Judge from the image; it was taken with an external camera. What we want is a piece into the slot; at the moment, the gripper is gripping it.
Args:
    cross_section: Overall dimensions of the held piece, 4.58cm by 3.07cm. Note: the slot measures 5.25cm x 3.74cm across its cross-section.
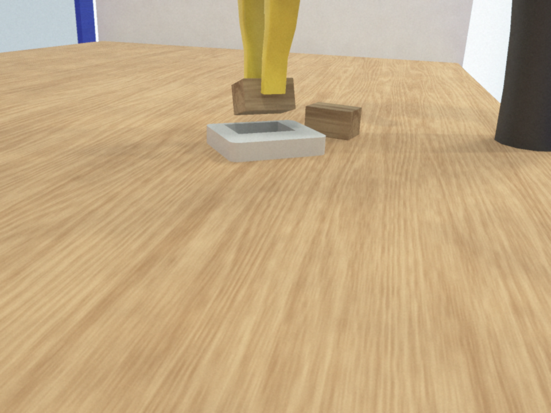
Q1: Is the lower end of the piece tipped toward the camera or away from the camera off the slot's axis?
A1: Toward
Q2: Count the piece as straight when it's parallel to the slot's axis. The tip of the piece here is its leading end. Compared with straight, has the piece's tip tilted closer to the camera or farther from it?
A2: Closer to the camera.
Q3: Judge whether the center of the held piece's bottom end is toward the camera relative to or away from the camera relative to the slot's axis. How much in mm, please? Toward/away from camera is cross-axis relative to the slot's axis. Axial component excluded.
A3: Unclear from this view: somewhere between 9.0 mm toward and 8.0 mm away. A closer look or another angle would help.
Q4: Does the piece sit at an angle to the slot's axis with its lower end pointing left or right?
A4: Right
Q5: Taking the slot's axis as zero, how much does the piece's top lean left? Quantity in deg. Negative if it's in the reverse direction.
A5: +7
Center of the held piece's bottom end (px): (264, 112)
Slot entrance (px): (259, 127)
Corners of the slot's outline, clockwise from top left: (223, 124), (277, 121), (295, 130), (238, 134)
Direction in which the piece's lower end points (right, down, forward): [0.08, 0.99, 0.08]
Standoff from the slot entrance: 12.8 mm
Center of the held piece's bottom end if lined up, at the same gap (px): (259, 112)
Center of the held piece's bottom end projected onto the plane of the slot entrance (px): (264, 126)
